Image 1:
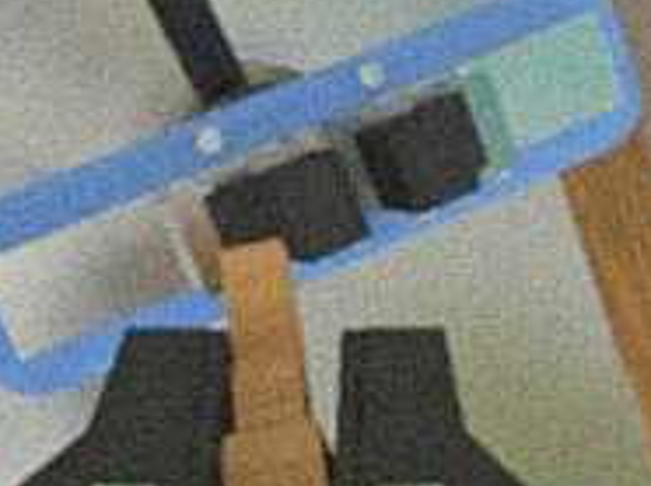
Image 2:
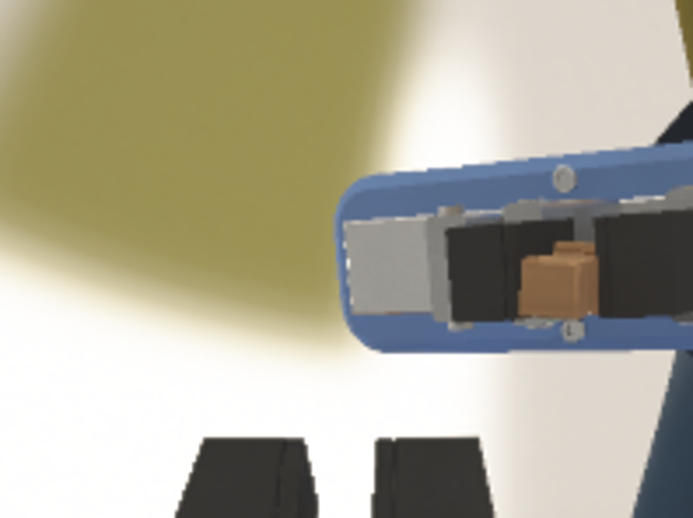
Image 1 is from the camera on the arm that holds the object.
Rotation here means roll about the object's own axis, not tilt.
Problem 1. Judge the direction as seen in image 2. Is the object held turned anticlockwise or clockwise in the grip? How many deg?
7° clockwise
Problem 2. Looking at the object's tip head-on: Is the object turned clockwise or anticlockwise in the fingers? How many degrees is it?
7° clockwise
